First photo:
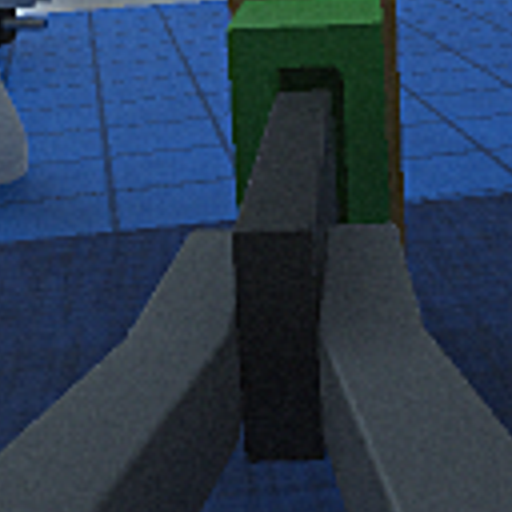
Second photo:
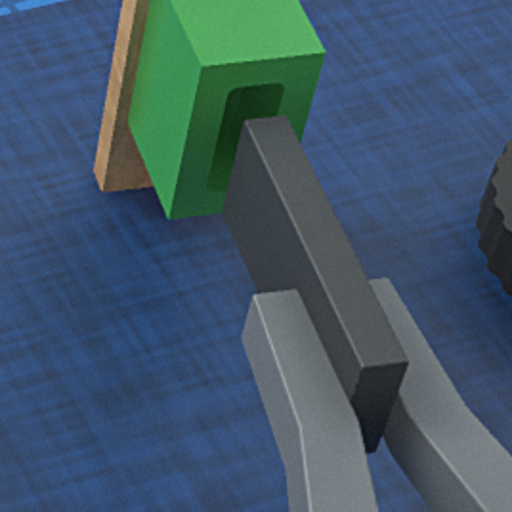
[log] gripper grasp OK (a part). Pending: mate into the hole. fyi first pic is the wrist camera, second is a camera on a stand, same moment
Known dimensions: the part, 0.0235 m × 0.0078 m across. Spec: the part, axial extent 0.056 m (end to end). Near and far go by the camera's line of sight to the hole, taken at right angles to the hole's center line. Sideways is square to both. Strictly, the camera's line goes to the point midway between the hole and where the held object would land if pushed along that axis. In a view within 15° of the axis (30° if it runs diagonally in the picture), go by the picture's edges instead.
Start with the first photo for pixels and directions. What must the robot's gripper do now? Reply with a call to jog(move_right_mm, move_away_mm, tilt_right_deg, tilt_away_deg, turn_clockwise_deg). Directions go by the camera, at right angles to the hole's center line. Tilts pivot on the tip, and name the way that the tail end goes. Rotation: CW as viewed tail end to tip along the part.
jog(0.0, -0.9, 0, 0, 0)

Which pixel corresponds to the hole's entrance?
(310, 154)

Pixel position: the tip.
(307, 172)

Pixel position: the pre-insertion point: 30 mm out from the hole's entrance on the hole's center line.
(299, 224)

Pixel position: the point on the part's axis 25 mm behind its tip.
(297, 233)

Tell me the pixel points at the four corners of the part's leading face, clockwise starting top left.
(275, 92), (331, 89), (339, 250), (284, 252)

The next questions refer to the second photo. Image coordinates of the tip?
(253, 165)

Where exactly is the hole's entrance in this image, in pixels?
(244, 138)

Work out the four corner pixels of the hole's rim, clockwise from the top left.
(228, 88), (286, 81), (258, 186), (204, 193)

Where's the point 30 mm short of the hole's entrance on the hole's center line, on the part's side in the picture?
(301, 260)

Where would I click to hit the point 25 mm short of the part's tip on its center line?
(301, 267)

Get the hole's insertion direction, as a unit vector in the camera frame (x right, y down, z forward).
[-0.16, -0.72, 0.67]

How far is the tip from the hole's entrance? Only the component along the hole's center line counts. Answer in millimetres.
5.9 mm

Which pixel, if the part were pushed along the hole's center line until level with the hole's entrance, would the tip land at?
(242, 142)

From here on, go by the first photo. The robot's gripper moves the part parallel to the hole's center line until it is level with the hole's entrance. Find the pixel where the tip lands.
(309, 160)

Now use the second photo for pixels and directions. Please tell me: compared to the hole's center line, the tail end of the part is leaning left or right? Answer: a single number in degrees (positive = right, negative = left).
0
